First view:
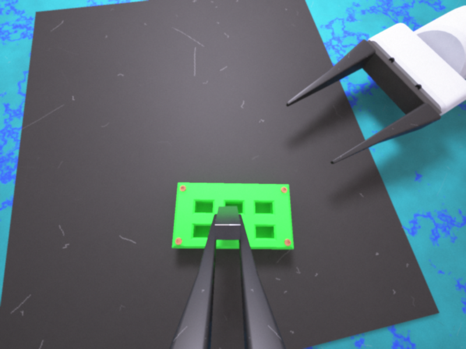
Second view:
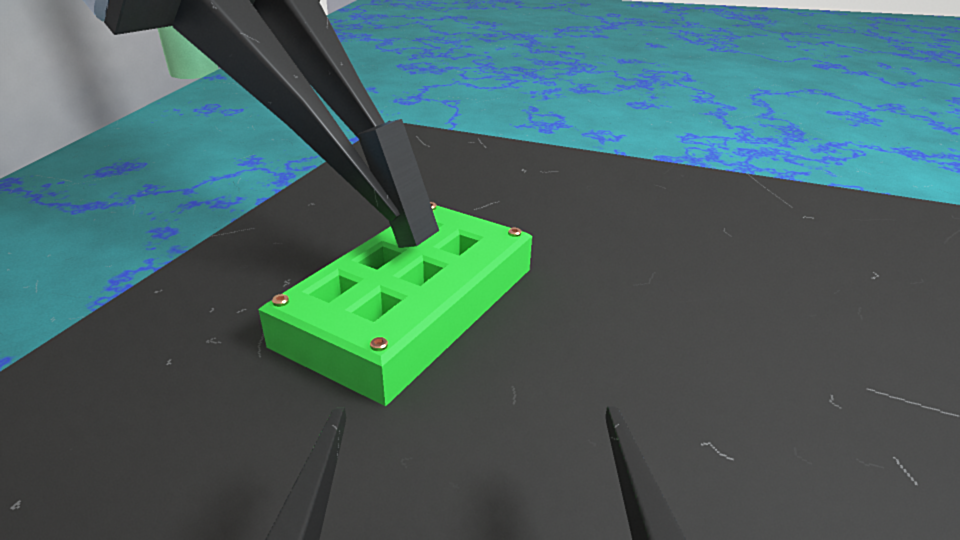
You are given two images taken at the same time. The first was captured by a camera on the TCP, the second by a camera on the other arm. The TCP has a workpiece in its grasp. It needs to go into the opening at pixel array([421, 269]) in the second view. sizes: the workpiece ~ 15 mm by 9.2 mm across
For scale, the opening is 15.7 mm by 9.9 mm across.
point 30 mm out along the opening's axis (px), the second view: (418, 198)
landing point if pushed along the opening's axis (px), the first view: (227, 212)
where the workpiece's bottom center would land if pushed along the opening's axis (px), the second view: (420, 260)
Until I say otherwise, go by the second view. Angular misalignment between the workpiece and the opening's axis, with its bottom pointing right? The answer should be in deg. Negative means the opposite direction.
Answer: 17
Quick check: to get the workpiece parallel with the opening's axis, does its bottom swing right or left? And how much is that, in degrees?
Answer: left, 17°
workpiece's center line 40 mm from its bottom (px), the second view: (383, 137)
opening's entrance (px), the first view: (234, 207)
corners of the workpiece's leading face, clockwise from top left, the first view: (218, 206), (236, 206), (236, 217), (218, 217)
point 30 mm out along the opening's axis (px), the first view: (236, 202)
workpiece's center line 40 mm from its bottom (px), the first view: (227, 229)
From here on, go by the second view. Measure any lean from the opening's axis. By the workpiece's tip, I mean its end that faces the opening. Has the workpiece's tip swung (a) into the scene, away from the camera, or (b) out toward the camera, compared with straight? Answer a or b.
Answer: b
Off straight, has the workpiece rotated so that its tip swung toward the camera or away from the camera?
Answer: Toward the camera
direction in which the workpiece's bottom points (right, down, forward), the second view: [0.28, 0.89, 0.35]
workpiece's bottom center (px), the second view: (419, 239)
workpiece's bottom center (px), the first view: (227, 211)
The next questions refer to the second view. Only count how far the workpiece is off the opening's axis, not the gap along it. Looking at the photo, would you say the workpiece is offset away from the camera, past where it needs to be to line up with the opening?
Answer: Yes
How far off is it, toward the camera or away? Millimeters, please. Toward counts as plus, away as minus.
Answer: -7.3 mm
